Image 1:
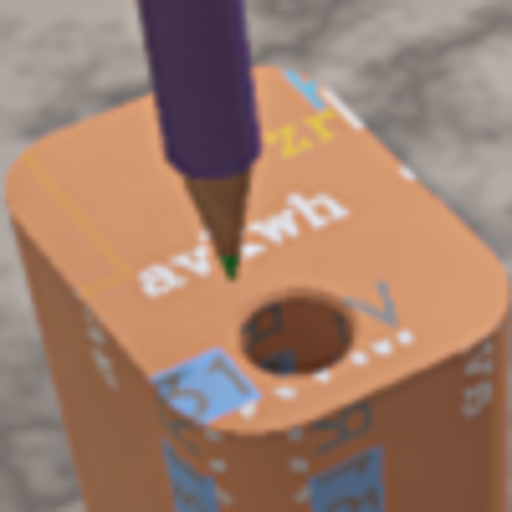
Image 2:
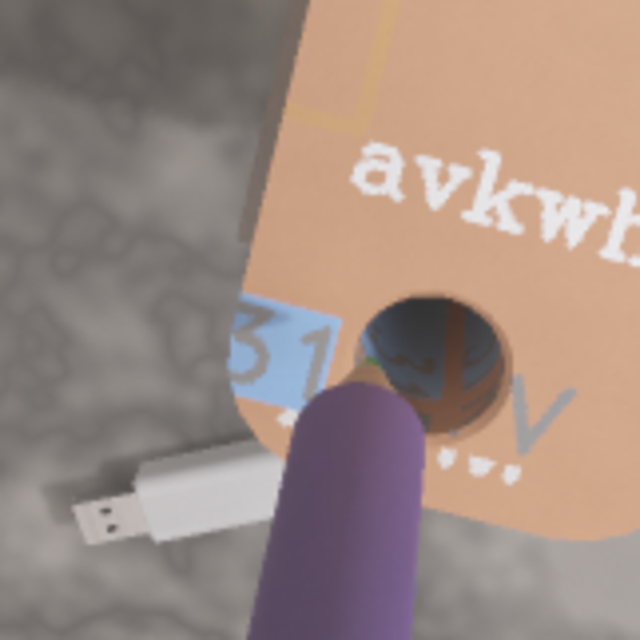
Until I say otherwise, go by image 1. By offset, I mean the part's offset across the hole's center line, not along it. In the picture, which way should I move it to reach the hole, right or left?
right
